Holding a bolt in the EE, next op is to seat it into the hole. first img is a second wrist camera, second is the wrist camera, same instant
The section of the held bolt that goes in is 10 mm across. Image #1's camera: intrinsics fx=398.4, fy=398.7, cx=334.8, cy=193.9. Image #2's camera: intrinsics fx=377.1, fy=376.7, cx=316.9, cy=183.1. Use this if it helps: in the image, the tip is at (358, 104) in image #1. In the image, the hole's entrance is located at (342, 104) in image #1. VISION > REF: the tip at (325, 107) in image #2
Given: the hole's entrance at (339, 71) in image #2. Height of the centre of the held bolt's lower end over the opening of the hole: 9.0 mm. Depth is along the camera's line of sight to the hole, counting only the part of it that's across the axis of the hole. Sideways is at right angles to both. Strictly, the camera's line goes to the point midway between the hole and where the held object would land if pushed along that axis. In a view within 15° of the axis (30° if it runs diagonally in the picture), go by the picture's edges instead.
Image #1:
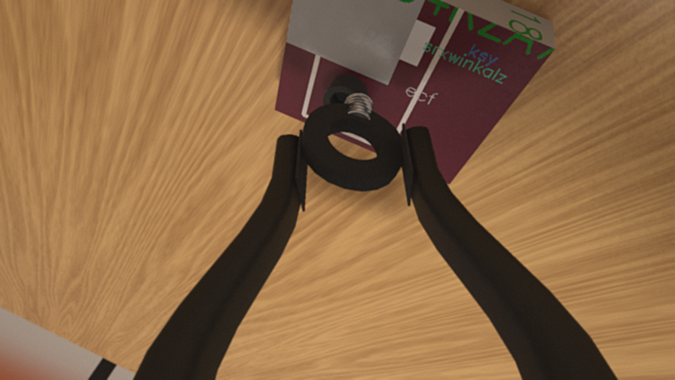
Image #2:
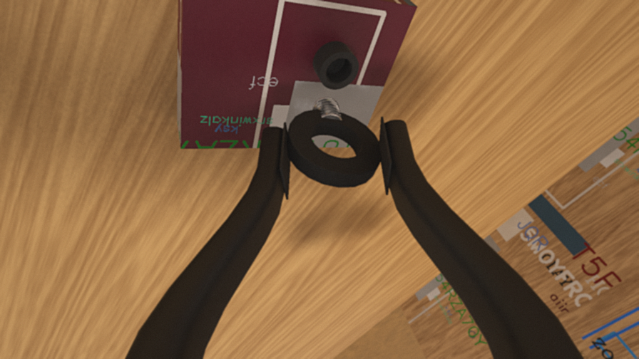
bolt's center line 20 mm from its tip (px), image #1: (353, 143)
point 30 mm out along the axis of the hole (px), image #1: (315, 157)
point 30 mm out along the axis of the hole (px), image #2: (372, 119)
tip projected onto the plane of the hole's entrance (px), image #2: (317, 94)
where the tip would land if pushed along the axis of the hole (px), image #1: (365, 89)

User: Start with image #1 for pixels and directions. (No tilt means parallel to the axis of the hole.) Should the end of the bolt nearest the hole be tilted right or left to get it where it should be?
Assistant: right

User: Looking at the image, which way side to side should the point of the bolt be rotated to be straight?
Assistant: Right

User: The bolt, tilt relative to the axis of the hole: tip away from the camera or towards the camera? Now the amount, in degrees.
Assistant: 4° away

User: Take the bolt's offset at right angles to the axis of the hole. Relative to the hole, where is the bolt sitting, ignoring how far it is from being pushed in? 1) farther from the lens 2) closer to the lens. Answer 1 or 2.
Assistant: 2

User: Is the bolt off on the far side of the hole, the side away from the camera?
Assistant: No
